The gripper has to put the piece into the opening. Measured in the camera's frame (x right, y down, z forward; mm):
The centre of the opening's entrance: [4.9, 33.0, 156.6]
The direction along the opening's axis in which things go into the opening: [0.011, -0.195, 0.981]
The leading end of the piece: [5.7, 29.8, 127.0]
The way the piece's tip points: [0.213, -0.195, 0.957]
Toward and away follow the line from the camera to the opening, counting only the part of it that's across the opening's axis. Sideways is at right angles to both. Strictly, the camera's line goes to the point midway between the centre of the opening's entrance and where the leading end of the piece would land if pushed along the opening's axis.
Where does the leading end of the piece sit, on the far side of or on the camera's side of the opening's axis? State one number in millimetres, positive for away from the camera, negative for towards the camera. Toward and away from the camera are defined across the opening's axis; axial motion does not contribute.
-9
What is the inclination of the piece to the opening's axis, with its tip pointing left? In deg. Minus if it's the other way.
-12
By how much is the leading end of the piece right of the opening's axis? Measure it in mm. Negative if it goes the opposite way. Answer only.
2
